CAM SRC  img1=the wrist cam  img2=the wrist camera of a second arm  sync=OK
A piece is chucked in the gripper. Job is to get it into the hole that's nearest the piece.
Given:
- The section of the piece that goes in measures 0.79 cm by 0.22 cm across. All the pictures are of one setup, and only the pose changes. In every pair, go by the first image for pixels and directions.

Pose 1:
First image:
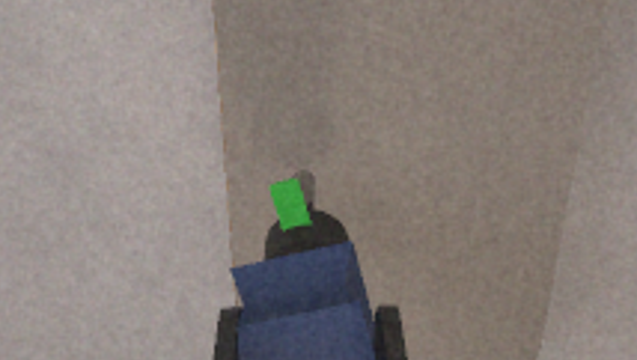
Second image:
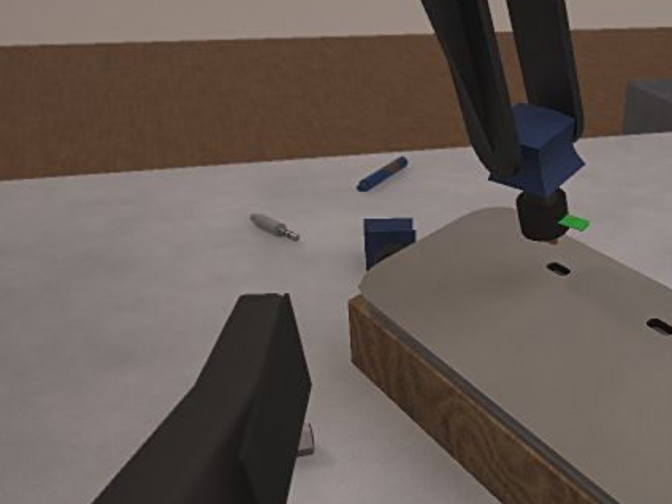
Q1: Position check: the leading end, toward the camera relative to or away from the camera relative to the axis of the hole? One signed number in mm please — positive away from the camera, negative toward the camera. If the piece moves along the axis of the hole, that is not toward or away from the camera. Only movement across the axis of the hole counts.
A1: 2
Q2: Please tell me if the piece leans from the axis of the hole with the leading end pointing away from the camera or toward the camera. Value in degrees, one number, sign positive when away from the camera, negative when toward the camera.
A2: 3.9
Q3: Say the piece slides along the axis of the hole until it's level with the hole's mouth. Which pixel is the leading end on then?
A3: (307, 201)
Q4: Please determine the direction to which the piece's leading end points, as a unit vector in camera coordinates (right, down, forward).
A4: [-0.02, -0.50, 0.87]

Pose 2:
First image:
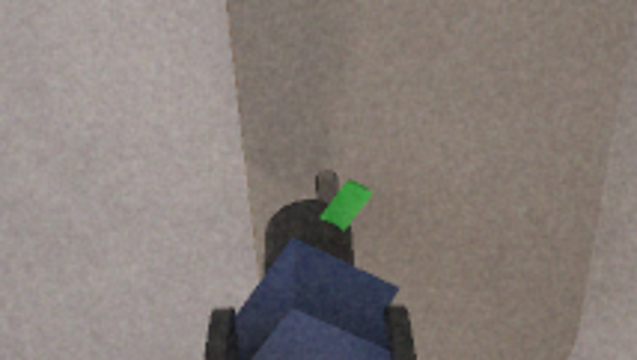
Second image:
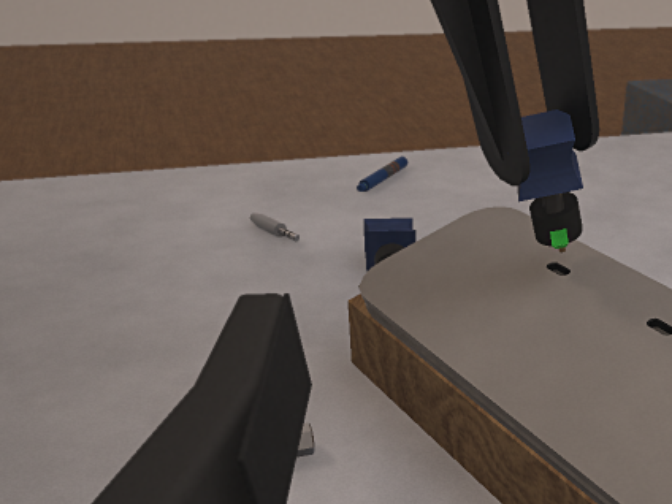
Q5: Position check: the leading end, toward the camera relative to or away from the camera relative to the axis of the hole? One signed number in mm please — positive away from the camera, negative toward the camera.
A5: 1
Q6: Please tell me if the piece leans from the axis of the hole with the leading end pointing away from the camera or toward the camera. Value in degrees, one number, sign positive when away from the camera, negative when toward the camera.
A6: 0.0
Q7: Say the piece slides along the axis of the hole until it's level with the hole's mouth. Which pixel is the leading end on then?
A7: (308, 198)
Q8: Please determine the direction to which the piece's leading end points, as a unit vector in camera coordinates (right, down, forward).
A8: [-0.01, -0.59, 0.81]

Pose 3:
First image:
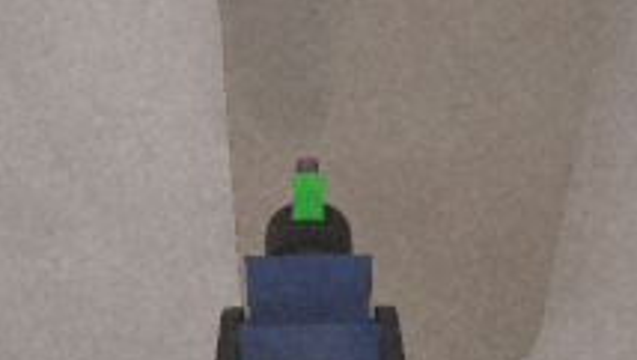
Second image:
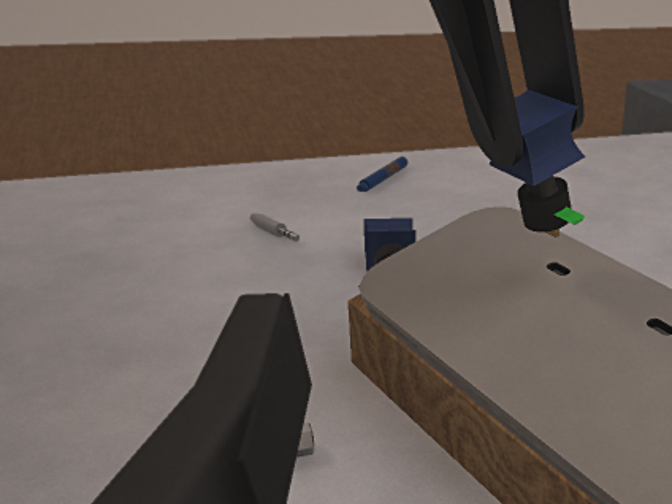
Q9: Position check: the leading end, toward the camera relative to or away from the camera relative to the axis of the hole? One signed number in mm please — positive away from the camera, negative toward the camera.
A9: 0
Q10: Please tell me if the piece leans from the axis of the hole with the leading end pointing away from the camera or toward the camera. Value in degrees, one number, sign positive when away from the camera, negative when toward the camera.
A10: 0.0
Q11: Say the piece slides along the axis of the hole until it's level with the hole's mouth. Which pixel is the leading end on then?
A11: (307, 178)
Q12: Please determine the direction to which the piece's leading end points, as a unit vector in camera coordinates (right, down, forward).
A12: [-0.01, -0.58, 0.82]

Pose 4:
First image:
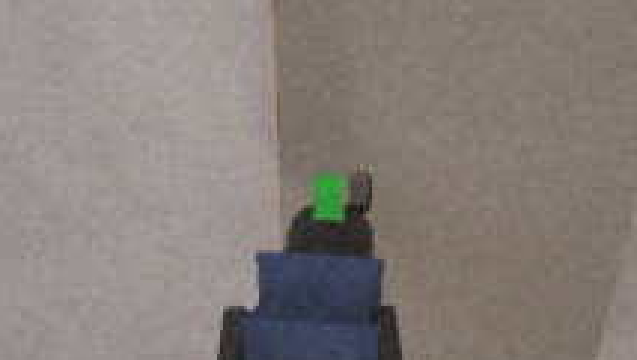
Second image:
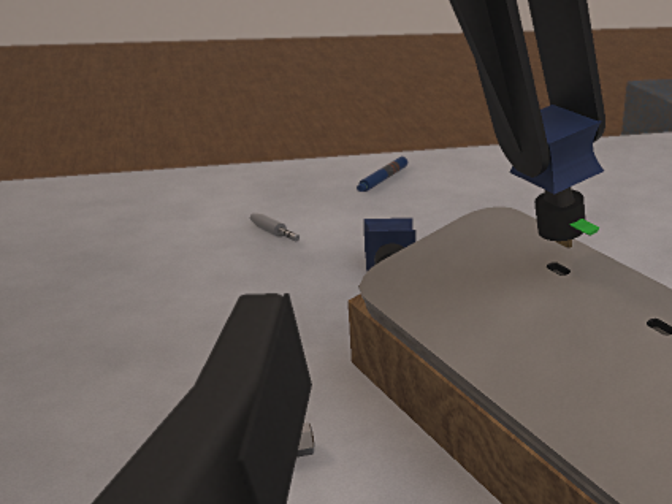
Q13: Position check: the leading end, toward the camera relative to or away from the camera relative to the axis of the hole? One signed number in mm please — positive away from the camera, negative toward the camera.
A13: 2
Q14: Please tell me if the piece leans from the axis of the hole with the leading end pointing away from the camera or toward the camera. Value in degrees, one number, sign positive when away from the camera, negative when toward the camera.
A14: 0.7
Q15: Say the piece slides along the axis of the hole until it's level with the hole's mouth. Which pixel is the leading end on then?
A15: (333, 202)
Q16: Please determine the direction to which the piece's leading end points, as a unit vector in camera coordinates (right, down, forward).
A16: [0.11, -0.56, 0.82]

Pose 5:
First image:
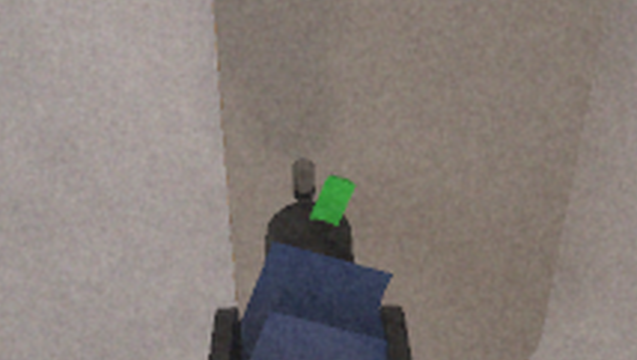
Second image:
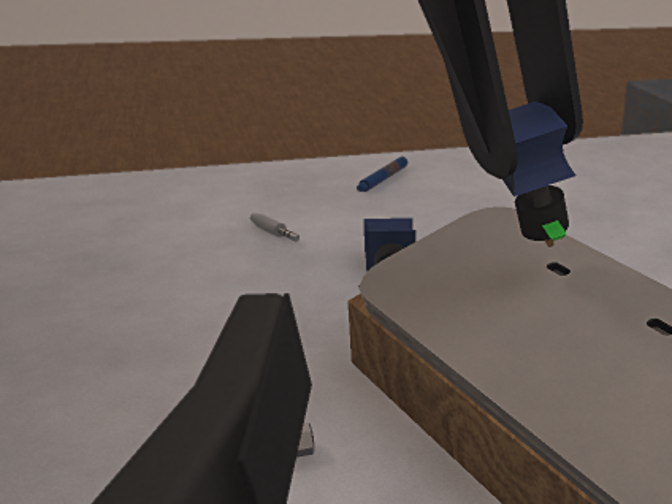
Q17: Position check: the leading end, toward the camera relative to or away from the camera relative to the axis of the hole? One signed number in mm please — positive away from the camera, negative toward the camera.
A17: 1
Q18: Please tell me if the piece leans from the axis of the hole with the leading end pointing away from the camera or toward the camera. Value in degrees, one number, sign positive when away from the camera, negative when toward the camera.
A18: 0.0
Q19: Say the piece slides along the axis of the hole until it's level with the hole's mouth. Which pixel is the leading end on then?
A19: (308, 188)
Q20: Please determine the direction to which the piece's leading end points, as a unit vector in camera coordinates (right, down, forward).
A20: [-0.01, -0.58, 0.82]
